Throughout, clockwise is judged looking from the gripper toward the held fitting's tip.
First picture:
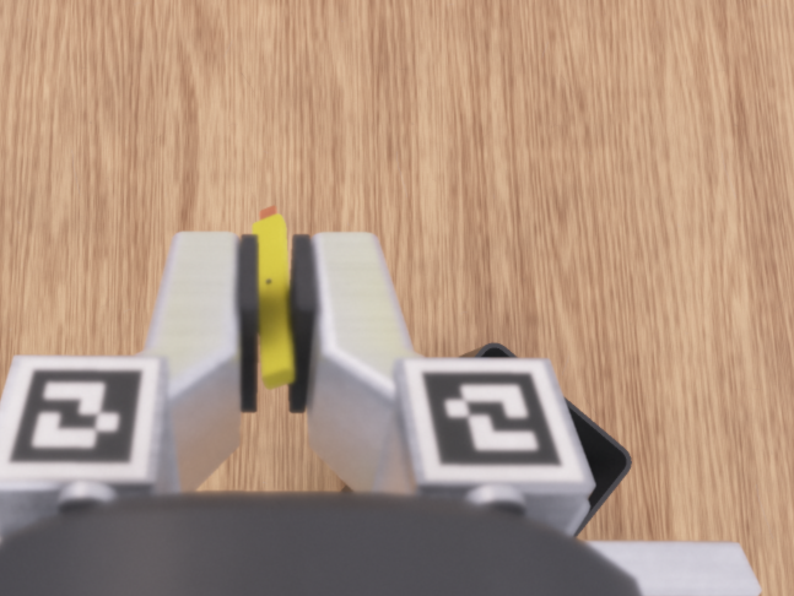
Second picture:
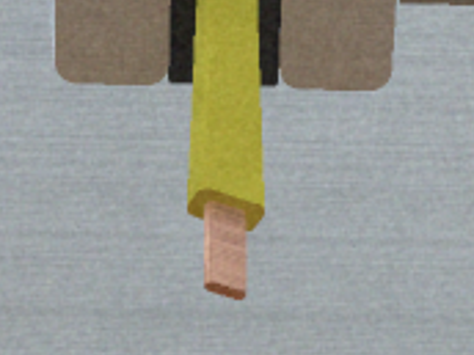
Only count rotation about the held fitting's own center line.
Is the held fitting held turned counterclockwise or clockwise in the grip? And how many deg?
23.2 degrees counterclockwise
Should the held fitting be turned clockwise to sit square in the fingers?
yes
